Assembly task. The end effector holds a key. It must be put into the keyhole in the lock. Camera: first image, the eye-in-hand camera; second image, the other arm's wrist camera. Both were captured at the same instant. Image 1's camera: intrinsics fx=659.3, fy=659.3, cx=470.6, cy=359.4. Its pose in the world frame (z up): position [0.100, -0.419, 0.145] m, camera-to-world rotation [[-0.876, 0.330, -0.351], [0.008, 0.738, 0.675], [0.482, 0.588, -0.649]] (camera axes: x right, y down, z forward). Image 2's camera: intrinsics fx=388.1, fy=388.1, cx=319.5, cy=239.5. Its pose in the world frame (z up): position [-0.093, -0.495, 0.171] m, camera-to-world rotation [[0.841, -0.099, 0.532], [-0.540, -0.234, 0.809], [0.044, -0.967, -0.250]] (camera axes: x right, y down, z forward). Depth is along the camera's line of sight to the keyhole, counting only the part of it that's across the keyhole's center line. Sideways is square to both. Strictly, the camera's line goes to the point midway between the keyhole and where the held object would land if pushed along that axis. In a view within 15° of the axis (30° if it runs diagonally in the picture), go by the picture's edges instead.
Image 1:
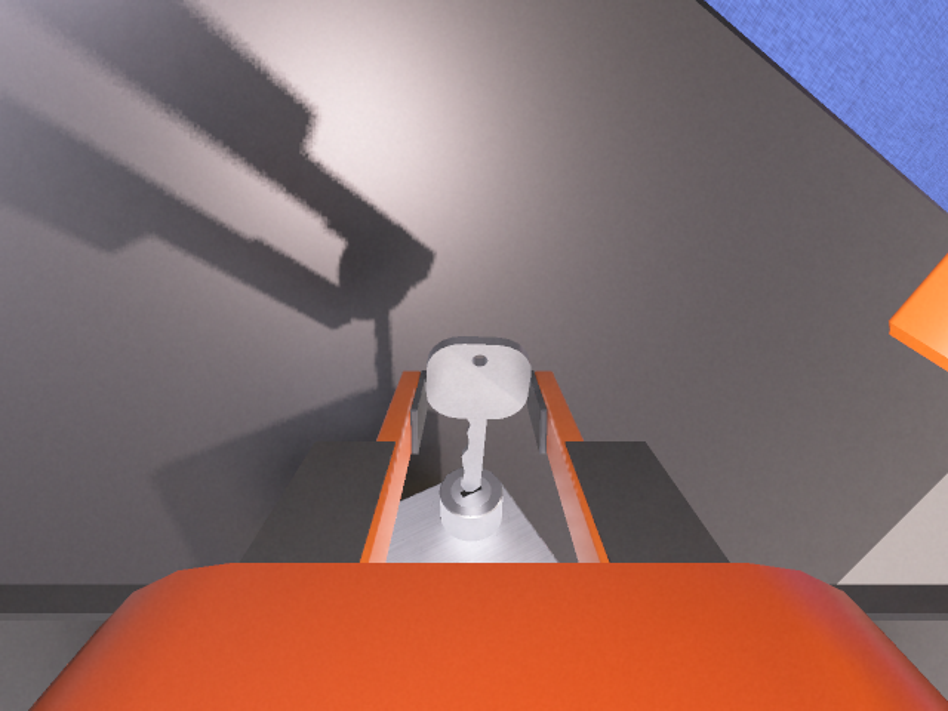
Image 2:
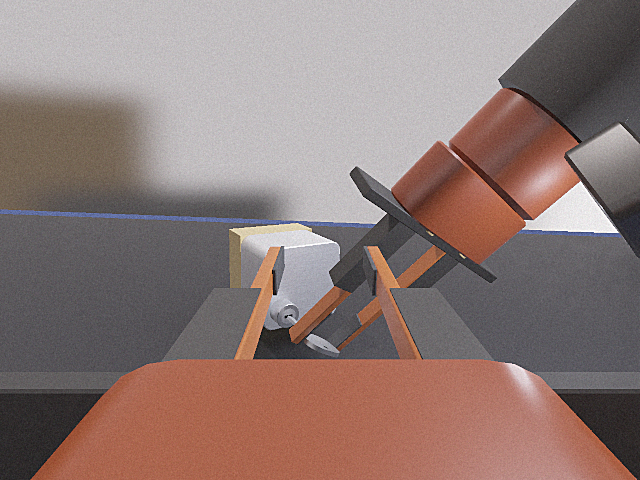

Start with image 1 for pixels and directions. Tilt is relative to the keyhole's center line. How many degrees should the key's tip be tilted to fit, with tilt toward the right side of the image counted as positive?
3°

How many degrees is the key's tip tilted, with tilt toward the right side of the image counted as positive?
-3°

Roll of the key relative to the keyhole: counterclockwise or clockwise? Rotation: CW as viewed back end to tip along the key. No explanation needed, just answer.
clockwise

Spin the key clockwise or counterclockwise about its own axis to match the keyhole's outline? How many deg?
counterclockwise, 29 degrees

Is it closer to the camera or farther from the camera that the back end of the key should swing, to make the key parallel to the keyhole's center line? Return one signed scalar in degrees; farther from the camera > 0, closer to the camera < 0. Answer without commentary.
0
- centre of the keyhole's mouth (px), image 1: (471, 490)
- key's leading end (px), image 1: (469, 489)
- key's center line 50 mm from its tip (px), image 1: (478, 371)
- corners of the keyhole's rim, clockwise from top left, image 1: (459, 492), (478, 483), (482, 489), (463, 497)
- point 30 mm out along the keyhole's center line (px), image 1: (470, 425)
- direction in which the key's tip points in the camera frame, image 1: [-0.05, 0.74, 0.67]
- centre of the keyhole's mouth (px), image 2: (288, 316)
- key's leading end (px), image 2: (289, 317)
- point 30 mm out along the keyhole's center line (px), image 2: (308, 332)
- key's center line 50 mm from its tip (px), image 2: (320, 345)
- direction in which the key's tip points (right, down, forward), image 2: [-0.49, -0.22, 0.84]
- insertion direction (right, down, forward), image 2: [-0.54, -0.23, 0.81]
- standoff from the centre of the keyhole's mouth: 0.0002 m
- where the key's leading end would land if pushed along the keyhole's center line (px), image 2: (288, 316)
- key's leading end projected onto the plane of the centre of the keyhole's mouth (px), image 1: (469, 489)

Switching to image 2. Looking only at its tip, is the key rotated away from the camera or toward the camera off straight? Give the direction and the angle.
Away from the camera, 3°

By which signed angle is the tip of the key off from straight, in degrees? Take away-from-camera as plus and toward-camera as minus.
+3°
